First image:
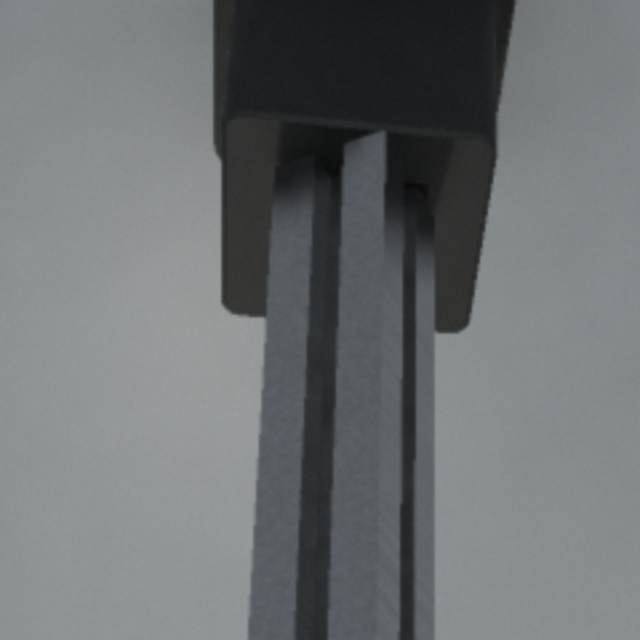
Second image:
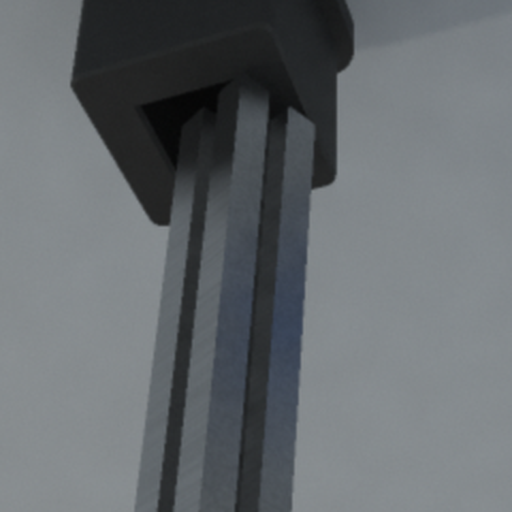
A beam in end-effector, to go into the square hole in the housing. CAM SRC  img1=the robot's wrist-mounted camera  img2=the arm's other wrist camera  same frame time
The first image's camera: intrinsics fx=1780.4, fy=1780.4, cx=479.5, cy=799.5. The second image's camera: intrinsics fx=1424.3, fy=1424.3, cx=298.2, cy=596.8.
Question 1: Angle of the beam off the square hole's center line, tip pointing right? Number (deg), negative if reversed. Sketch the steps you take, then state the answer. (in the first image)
Tip at (355, 192)
30 mm back along its center line: (347, 478)
If it were straight, that would be at (345, 469)
The difference has a component of 2.3 px right
At about 13.28 px/mm, that's 2.3 / 13.28 = 0.2 mm
Its tail end leans asin(0.2 / 30) = 0° that way
Final answer: 0
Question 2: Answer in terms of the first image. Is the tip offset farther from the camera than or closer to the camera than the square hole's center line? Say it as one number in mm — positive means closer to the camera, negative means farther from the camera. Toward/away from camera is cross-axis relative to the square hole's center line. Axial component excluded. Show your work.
The first image: tip at (355, 192), square hole at (353, 233)
The second image: tip at (248, 125), square hole at (207, 135)
Let g be the gap along the axis, d the offset away from the first image's camera, and s the offset to the right in the first image
s ≈ 0.1 mm
In the first image it looks -3.2 mm out along the axis: 0.67 g + 0.74 d = -3.2
In the second image it looks 4.2 mm across the axis (right is positive): -0.88 d + 0.47 s = 4.2
Solving: g = 0.4 mm, d = -4.7 mm
Final answer: +4.7
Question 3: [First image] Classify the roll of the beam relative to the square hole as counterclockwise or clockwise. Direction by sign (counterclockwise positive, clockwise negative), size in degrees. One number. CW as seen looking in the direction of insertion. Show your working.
Across its tip, its midline runs from (302, 209) to (410, 174)
Matched to the square hole, that would run from (296, 187) to (415, 197)
So it's rolled about 29° counterclockwise
Final answer: +29
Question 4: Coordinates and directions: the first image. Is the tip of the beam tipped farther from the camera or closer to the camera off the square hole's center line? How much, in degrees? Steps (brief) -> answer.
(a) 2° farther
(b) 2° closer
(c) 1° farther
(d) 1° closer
If it were straight, the beam would be seen about 41° from end-on
It's seen about 43° from end-on
Its tail end leans 43 - 41 = 2° farther from the camera, so its tip points closer to the camera
Final answer: b
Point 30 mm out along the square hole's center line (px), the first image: (343, 505)
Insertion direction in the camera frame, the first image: [-0.01, -0.87, 0.50]
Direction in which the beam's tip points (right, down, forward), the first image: [-0.01, -0.88, 0.47]
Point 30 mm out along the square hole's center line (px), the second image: (191, 352)
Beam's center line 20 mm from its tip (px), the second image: (235, 269)
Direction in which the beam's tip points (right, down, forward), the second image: [0.05, -0.87, 0.49]
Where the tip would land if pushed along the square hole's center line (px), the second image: (248, 123)
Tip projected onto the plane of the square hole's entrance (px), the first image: (356, 189)
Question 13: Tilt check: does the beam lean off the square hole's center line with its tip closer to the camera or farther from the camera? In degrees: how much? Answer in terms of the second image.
1° closer
